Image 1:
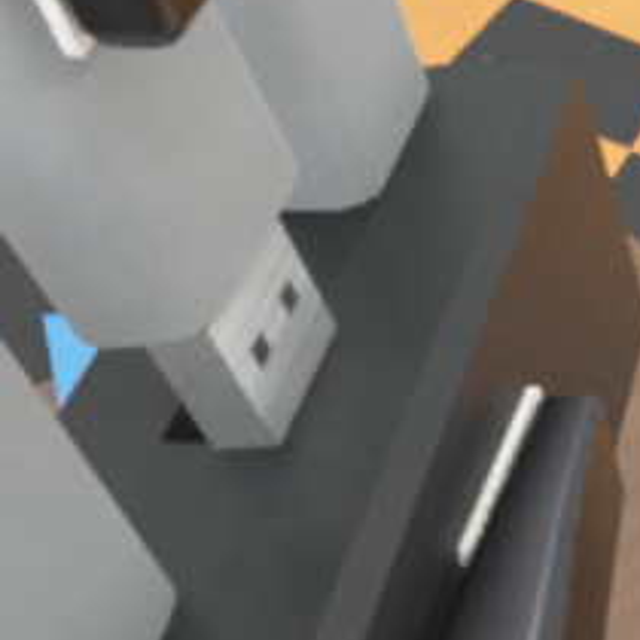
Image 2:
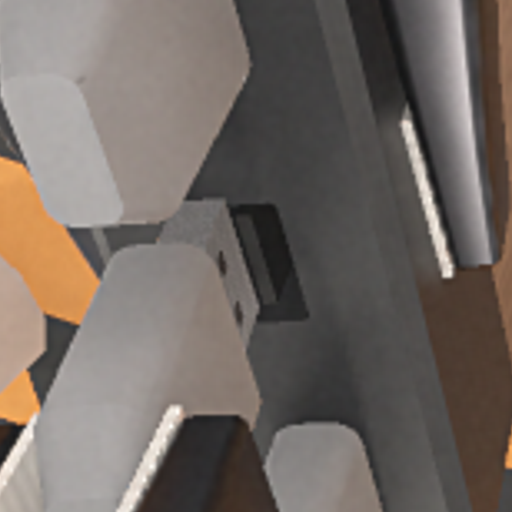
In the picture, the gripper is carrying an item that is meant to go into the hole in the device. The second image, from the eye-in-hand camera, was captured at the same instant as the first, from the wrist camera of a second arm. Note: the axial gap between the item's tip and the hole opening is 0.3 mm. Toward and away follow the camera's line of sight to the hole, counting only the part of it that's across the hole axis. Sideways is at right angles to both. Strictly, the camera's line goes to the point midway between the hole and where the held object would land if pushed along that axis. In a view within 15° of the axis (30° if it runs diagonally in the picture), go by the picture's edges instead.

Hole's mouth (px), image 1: x=232, y=376
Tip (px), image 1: x=278, y=386
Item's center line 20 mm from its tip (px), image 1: x=135, y=149
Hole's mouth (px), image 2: x=264, y=264
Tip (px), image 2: x=217, y=255
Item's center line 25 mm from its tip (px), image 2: x=152, y=431
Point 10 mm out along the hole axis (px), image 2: x=237, y=329
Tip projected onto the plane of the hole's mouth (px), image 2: x=218, y=254
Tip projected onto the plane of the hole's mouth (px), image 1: x=280, y=389
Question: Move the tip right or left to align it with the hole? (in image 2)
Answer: Right
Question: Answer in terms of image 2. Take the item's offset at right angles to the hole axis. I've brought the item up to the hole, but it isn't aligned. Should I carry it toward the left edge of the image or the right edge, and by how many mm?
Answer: The right edge, 3.9 mm
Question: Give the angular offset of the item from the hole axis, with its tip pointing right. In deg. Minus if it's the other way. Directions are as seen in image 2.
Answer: -2.4
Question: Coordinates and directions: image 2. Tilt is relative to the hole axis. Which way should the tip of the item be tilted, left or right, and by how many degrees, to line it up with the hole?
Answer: Right, 2.4 degrees
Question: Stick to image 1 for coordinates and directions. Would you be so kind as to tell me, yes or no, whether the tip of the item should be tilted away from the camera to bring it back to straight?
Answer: Yes
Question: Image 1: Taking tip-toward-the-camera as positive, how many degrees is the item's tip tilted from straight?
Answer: 1.8 degrees
